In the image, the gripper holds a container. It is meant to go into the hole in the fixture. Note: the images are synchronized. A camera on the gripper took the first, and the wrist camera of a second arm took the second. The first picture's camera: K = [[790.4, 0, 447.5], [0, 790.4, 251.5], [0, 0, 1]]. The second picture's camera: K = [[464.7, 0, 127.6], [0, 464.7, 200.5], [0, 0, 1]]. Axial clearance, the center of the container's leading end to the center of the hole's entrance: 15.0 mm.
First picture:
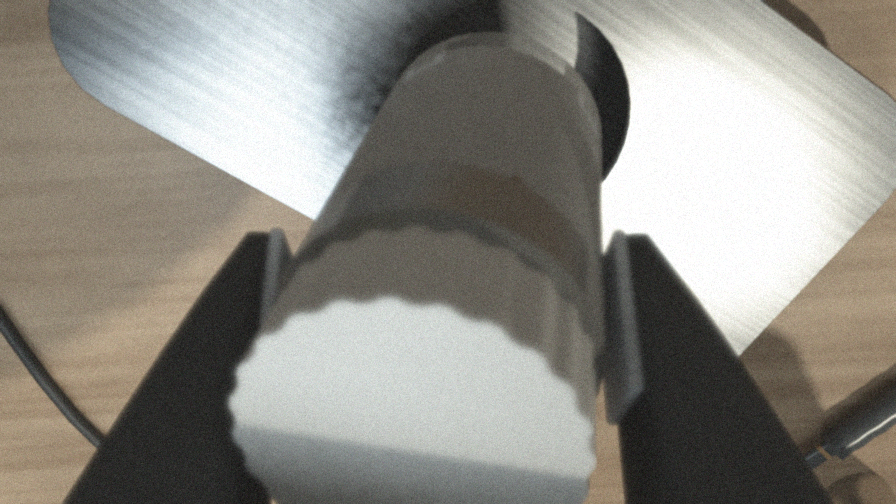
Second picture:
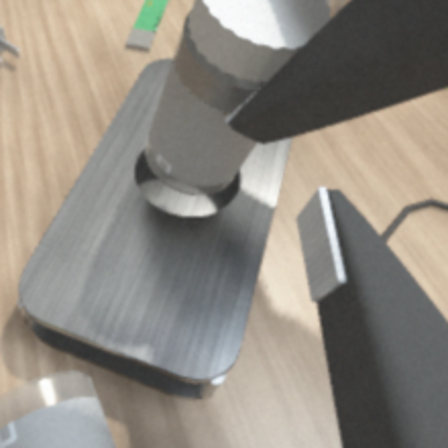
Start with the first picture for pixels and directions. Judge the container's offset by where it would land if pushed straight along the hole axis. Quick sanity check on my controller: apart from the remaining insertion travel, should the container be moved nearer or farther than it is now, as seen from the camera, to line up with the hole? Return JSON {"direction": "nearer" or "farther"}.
{"direction": "farther"}
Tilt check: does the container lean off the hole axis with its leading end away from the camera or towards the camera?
Towards
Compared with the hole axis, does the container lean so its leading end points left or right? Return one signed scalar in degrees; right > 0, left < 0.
10
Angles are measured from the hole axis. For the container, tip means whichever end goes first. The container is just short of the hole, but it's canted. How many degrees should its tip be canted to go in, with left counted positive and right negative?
+10°
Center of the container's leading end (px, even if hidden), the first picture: (492, 135)
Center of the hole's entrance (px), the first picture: (511, 119)
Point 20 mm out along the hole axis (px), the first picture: (520, 155)
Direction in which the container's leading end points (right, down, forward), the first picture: [0.16, -0.53, 0.83]
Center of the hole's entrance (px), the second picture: (187, 172)
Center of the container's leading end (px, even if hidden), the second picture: (190, 157)
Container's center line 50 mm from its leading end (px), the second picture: (234, 65)
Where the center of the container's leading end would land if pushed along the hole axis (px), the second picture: (185, 181)
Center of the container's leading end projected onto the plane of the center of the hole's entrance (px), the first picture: (487, 110)
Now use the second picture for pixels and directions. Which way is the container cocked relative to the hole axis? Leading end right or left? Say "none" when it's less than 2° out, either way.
Left
